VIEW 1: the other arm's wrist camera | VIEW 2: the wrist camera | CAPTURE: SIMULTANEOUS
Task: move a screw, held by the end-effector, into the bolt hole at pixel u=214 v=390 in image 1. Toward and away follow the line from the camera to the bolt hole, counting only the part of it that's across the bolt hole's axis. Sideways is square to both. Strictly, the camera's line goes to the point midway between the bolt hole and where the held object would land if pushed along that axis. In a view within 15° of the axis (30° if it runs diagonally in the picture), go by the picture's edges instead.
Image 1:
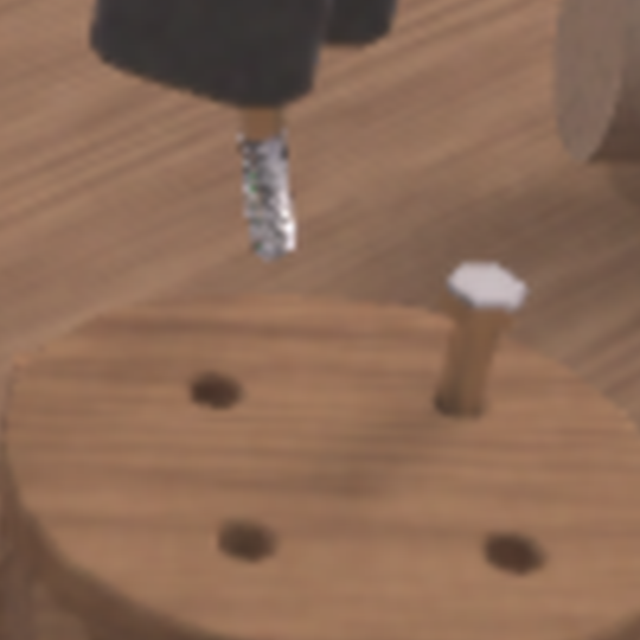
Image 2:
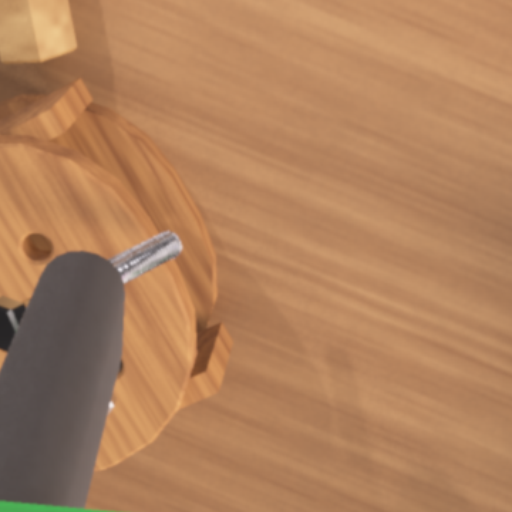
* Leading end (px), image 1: (271, 243)
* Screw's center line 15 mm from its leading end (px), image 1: (261, 119)
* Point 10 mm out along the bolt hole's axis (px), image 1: (234, 265)
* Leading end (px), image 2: (171, 244)
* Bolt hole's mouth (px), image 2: (36, 248)
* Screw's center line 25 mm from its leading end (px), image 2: (9, 324)
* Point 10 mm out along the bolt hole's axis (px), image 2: (10, 284)
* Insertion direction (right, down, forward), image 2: [0.17, -0.34, 0.92]
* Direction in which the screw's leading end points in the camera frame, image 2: [0.59, -0.28, 0.76]
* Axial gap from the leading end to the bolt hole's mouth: 0.0023 m
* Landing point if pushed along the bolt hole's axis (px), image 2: (174, 236)
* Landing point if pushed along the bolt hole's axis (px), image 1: (266, 270)
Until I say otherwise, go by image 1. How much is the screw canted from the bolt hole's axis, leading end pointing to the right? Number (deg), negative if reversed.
8
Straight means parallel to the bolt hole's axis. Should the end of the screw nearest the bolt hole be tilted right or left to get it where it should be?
left
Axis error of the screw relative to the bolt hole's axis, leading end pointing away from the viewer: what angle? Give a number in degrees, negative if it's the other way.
26
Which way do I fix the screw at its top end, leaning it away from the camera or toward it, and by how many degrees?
Away from the camera, 26°
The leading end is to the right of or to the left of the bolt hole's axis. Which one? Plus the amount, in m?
Right, 0.0021 m
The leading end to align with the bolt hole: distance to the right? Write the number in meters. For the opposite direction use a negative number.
-0.0021
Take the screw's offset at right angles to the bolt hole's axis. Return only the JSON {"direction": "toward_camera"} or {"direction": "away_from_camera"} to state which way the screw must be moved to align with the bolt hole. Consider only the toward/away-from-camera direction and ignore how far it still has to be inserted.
{"direction": "toward_camera"}
